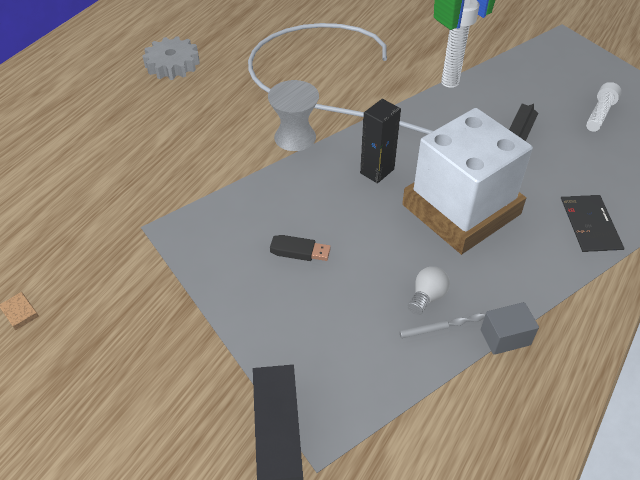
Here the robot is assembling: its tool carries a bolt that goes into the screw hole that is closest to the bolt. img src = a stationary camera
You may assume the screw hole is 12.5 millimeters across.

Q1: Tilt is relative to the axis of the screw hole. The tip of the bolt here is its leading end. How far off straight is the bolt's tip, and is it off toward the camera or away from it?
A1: 2.9°, toward the camera

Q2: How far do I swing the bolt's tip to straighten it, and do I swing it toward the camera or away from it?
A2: 2.9°, away from the camera

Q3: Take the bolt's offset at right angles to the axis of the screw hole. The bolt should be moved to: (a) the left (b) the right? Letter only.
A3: b
